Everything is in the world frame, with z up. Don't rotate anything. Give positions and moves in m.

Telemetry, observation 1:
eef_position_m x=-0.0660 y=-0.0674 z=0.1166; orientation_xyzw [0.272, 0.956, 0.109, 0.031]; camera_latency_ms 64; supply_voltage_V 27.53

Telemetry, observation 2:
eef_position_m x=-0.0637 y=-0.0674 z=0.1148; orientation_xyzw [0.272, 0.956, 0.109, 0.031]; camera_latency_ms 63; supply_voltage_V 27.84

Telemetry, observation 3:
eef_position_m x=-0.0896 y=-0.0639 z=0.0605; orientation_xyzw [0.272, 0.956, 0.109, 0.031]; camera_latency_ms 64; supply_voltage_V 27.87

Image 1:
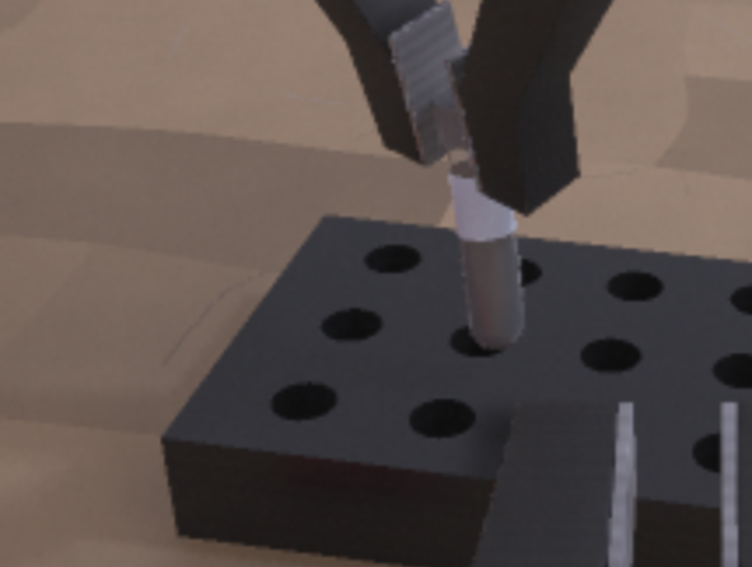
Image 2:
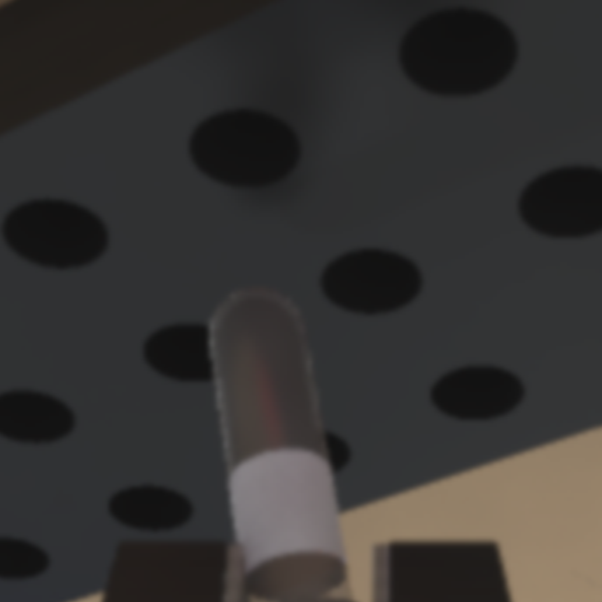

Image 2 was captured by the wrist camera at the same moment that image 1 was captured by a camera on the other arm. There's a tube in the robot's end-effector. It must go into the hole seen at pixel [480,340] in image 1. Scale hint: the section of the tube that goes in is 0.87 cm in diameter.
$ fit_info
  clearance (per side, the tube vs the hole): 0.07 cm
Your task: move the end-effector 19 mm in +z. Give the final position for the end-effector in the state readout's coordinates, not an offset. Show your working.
Now at x=-0.0896 y=-0.0639 z=0.0605
Move by x=0.0000 y=0.0000 z=0.0190
x: -0.0896 + 0.0000 = -0.0896
y: -0.0639 + 0.0000 = -0.0639
z: 0.0605 + 0.0190 = 0.0795
So: x=-0.0896 y=-0.0639 z=0.0795

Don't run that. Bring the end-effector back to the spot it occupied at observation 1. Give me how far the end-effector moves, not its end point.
x=0.0236 y=-0.0035 z=0.0561
